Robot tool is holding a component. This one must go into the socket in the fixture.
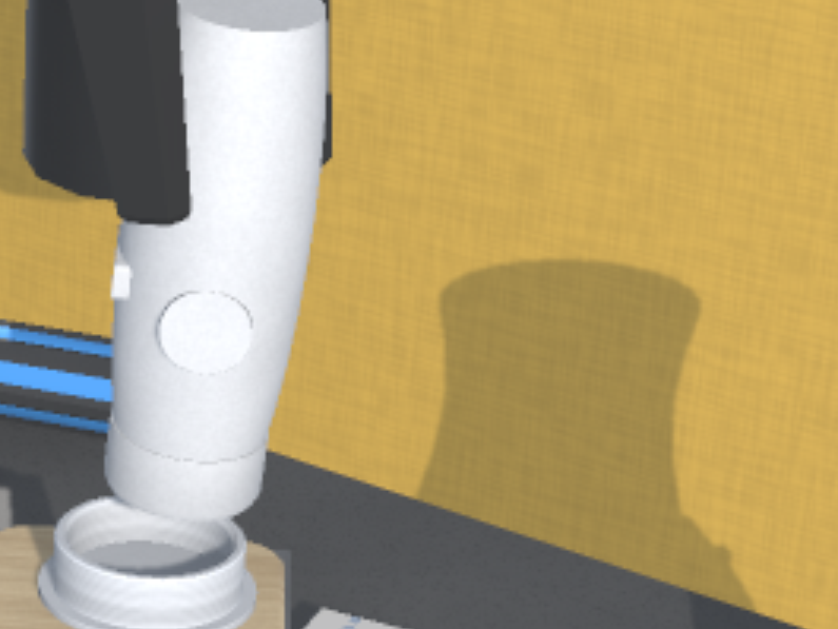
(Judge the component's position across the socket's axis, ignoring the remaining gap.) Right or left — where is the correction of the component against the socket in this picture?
Left

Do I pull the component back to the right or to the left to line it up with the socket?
left

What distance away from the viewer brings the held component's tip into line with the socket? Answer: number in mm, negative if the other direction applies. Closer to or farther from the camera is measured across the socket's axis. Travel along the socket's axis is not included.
-4.0

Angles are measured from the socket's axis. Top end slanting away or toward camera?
toward

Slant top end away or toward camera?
away
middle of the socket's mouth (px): (150, 535)
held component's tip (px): (181, 482)
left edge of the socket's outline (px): (68, 529)
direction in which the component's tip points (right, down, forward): [-0.08, 0.89, 0.45]
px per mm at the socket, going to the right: 7.0

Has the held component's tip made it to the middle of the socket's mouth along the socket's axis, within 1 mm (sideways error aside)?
no
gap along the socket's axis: 6.7 mm
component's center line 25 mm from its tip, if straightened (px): (191, 323)
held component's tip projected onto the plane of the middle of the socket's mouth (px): (178, 524)
